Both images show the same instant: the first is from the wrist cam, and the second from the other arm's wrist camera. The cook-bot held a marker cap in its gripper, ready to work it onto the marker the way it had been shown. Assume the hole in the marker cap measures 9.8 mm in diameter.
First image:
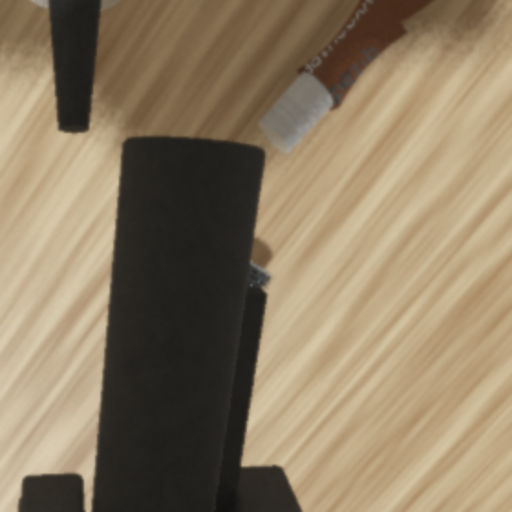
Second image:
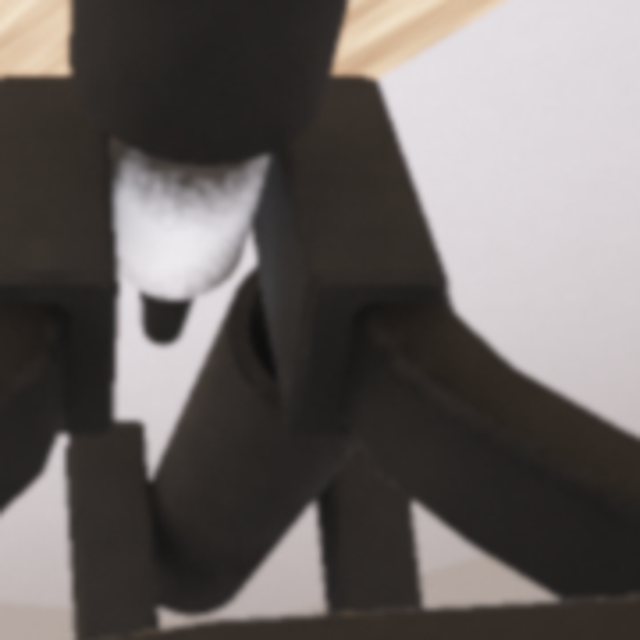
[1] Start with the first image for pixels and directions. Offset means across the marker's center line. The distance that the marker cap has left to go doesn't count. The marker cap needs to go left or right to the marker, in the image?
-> Left

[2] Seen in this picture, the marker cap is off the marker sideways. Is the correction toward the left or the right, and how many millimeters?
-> Toward the left, 11 mm

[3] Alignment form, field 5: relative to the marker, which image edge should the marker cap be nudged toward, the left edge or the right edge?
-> Left edge

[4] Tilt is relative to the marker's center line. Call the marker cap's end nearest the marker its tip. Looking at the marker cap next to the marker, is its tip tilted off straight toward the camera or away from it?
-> Its tip is tilted off toward the camera.

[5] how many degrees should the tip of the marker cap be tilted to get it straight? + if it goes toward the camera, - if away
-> -7°

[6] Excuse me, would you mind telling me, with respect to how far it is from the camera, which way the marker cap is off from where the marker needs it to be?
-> Too far from the camera

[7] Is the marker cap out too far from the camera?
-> Yes

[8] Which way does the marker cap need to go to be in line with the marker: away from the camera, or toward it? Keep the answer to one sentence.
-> It needs to go toward the camera.

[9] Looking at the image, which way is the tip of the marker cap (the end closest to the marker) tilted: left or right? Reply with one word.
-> right
